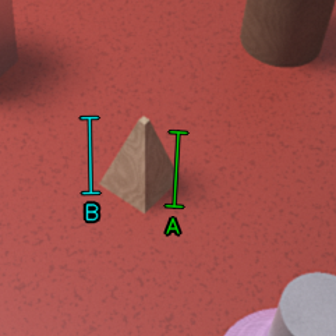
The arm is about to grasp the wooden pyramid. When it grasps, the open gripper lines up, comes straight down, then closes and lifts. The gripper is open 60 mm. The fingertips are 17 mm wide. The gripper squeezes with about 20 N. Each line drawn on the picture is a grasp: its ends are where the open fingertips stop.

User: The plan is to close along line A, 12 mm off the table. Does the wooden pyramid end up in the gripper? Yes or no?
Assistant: No
